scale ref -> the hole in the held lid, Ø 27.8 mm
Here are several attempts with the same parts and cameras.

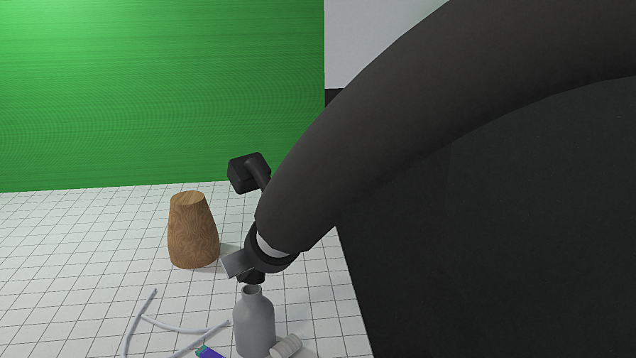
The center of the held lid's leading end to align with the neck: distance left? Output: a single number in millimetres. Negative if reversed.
2.9
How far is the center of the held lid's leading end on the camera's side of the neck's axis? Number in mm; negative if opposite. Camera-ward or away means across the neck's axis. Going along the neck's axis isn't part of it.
5.0
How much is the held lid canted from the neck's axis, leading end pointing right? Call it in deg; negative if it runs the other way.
-9
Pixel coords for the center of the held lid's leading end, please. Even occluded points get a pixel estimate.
(252, 279)
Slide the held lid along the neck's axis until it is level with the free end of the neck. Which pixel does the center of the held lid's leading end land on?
(253, 291)
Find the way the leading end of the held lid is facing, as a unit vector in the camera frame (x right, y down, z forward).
[-0.10, 0.98, 0.19]

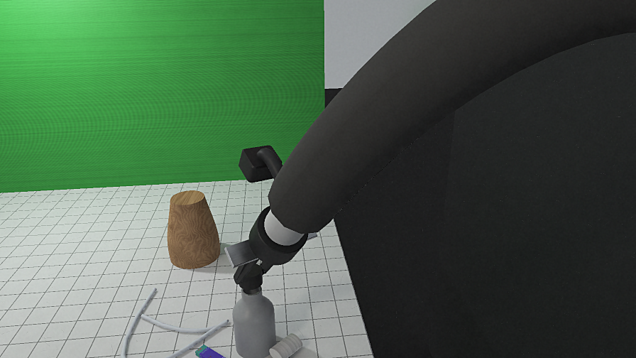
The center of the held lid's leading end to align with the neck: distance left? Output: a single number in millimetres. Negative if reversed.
0.0
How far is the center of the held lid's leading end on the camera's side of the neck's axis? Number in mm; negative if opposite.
0.0
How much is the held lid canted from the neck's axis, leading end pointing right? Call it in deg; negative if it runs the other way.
0
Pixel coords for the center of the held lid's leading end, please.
(250, 282)
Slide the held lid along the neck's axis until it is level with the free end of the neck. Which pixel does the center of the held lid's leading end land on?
(251, 289)
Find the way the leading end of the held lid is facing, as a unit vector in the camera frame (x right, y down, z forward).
[0.01, 0.92, 0.40]

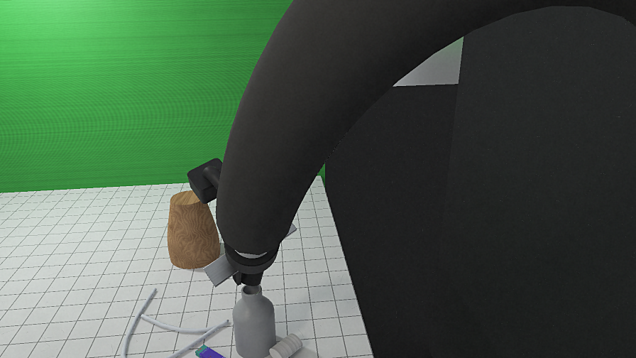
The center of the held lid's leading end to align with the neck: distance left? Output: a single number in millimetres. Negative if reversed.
-2.2
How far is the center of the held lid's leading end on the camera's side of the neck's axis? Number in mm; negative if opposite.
1.2
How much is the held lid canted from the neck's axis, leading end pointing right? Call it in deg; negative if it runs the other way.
-19
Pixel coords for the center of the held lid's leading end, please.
(248, 280)
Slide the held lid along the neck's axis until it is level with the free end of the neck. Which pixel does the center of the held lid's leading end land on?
(249, 289)
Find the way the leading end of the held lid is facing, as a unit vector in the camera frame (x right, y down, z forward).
[-0.28, 0.94, 0.20]

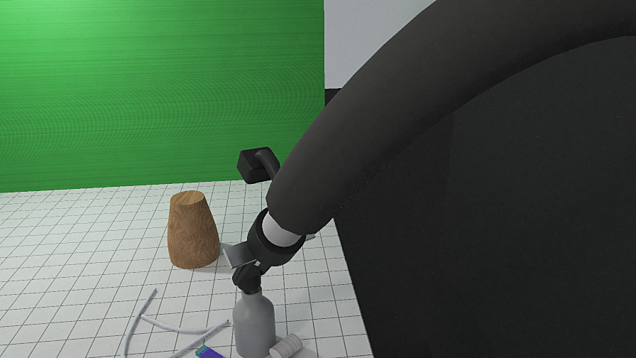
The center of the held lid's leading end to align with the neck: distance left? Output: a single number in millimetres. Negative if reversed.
-2.1
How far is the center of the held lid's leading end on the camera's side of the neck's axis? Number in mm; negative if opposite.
-0.9
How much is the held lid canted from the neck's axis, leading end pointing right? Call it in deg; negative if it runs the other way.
0
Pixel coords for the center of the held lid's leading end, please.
(249, 283)
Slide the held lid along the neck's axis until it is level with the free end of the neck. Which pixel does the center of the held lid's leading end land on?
(249, 288)
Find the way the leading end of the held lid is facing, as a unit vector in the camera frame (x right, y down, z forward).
[0.01, 0.92, 0.40]

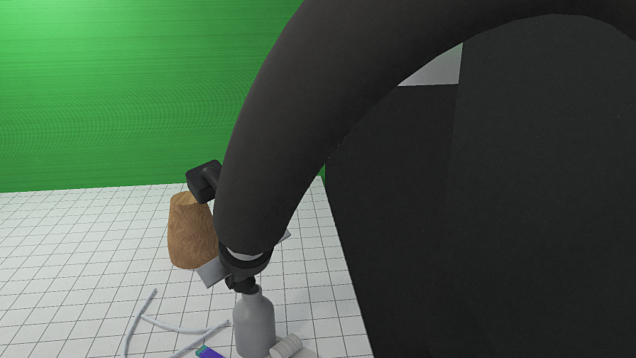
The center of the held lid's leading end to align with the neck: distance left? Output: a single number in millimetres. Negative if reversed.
-8.5
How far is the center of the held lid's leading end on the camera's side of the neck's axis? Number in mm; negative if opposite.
0.3
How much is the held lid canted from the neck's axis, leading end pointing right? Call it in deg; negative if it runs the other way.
14
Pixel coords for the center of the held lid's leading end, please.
(244, 284)
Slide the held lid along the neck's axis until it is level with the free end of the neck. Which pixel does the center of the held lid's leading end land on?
(244, 290)
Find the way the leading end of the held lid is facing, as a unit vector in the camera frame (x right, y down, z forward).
[0.23, 0.83, 0.51]

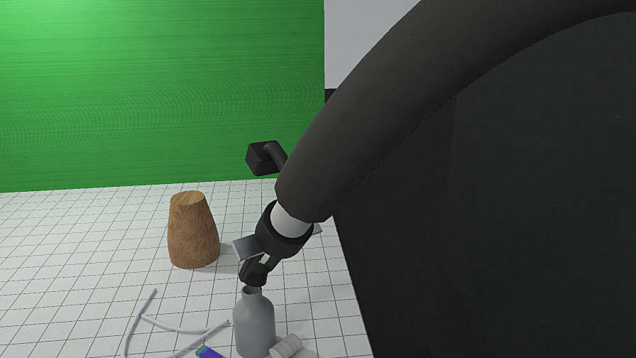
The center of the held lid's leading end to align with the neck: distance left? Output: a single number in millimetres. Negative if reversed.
4.9
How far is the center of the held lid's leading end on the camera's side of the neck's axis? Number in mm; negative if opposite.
-2.0
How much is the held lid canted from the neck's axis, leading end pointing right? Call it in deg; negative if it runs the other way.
-12
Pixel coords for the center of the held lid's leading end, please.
(254, 281)
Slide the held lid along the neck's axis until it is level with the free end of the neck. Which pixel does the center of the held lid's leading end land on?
(255, 287)
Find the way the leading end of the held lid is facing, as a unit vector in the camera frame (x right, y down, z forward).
[-0.18, 0.95, 0.26]

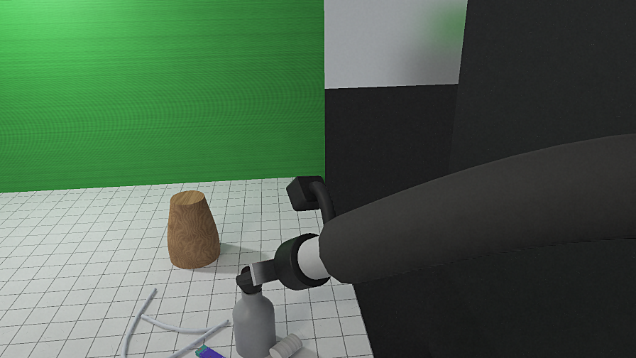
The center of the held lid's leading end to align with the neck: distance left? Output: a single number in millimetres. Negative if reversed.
-1.3
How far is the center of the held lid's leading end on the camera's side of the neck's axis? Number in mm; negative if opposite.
-2.5
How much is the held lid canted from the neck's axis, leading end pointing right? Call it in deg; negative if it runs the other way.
-15
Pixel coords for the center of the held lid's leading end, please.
(250, 284)
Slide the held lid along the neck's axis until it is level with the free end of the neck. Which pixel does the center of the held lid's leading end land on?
(250, 288)
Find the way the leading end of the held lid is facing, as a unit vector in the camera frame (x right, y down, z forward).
[-0.27, 0.84, 0.47]

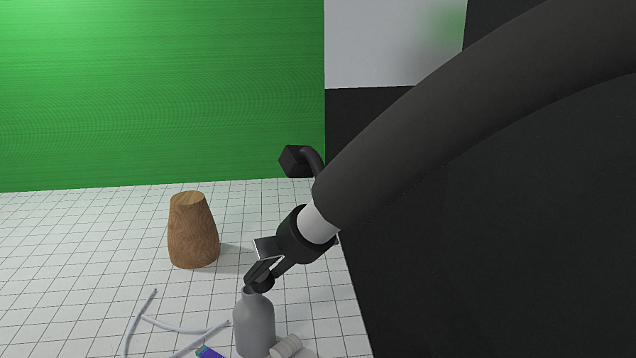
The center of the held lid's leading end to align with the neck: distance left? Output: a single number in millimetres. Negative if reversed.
16.8
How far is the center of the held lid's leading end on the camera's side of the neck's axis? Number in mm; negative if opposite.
5.8
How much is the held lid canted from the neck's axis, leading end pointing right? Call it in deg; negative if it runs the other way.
20
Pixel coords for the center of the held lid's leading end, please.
(264, 284)
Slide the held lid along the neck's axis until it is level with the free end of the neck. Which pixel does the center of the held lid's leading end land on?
(264, 290)
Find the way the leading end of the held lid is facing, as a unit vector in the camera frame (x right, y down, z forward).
[0.32, 0.77, 0.55]
